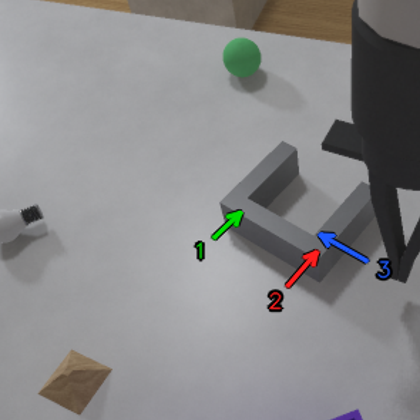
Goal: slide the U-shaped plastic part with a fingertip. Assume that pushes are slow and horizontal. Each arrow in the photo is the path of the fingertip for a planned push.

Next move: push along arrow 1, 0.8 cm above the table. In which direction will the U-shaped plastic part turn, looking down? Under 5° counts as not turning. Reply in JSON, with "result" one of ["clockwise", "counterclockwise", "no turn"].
{"result": "clockwise"}
